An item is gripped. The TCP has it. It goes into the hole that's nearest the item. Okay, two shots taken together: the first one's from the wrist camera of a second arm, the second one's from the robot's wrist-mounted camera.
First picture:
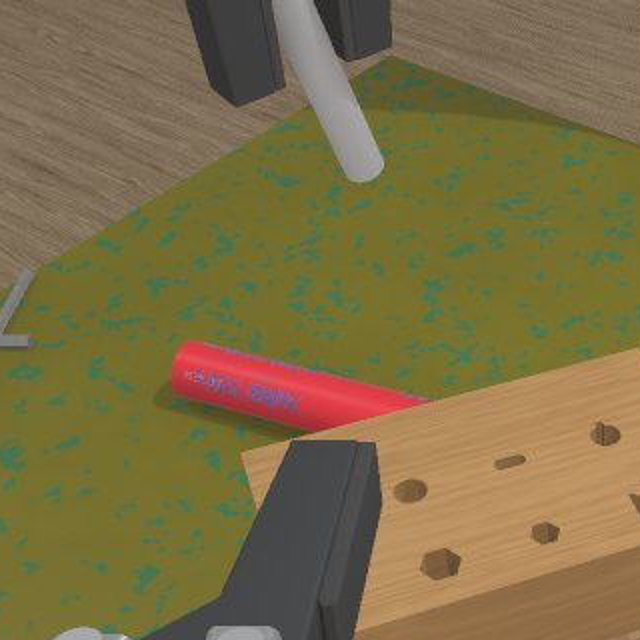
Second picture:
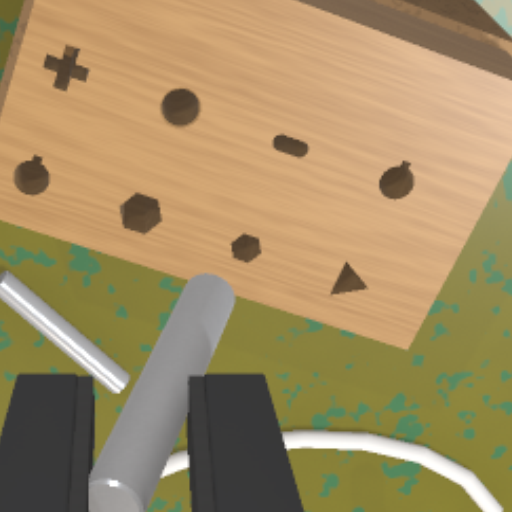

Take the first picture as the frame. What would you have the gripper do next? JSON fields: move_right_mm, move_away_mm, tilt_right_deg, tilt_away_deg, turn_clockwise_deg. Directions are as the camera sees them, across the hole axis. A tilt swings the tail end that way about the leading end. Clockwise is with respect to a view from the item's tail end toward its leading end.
{"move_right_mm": -1.2, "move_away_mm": -1.1, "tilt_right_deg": 13, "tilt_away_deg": 10, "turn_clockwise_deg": 0}
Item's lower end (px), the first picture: [365, 169]
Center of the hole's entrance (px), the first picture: [409, 490]
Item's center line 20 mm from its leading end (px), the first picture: [329, 92]
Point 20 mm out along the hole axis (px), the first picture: [400, 431]
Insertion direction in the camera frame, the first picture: [0.01, 0.70, 0.71]
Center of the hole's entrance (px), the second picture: [180, 107]
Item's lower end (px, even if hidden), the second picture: [209, 295]
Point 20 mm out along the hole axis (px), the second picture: [183, 139]
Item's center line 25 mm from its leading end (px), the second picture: [169, 382]
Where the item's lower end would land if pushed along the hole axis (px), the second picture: [187, 106]
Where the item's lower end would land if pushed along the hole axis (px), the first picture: [414, 486]
